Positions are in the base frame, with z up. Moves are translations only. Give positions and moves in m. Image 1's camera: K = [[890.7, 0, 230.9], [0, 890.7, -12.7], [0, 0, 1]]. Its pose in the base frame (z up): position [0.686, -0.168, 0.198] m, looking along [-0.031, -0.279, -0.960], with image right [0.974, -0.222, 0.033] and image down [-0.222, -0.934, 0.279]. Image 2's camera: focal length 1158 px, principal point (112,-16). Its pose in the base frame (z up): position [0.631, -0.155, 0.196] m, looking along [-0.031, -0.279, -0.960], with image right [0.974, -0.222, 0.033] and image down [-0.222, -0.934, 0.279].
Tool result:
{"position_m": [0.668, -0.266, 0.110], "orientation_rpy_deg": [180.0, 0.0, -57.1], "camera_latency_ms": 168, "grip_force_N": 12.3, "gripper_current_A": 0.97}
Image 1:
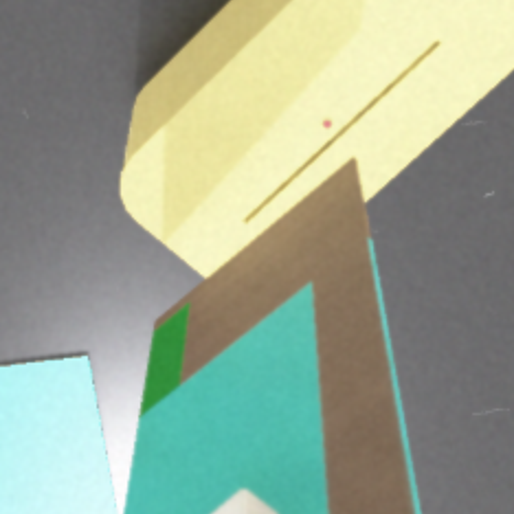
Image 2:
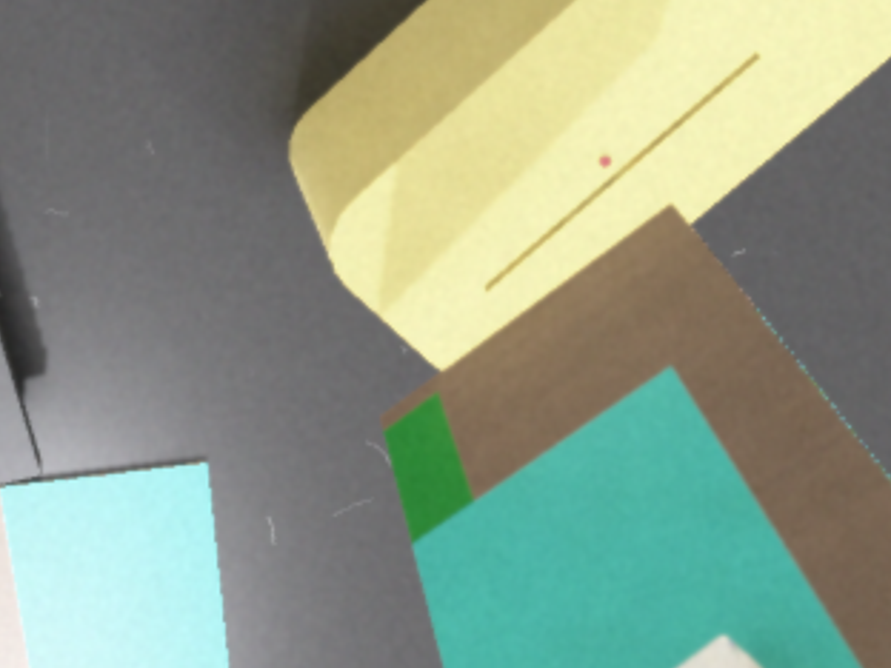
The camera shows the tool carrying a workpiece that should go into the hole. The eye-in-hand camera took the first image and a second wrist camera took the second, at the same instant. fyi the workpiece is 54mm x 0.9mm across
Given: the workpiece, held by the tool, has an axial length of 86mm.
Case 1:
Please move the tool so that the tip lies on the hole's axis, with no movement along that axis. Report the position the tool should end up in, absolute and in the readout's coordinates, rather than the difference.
[0.689, -0.254, 0.110]
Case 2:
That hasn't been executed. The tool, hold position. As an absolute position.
[0.668, -0.266, 0.110]
